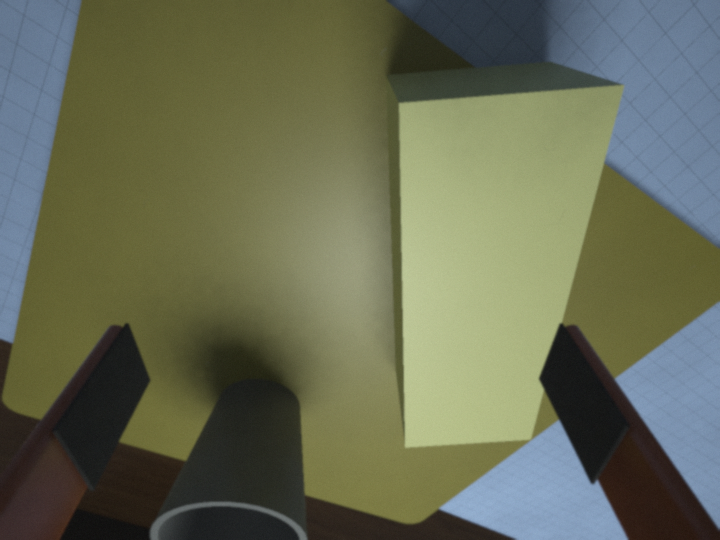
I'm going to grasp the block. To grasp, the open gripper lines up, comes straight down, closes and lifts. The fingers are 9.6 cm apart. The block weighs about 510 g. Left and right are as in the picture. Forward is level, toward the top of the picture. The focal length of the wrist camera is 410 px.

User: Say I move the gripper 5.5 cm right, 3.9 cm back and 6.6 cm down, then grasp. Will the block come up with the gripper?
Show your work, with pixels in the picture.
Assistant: Open fingertips: (365, 304) and (589, 305)
Their height above the table: 4.2 cm
Way in: clear.
The fingers overlap it by 1.0 cm from their tips.
Width at the pads: 6.6 cm
Once gripped, the pads press on it about 5° from head-on.
Weight: about 510 g
Center of mass: (467, 281), 0.1 cm horizontally from the middle of where it's gripped
The pads can hold that.
Answer: Yes.
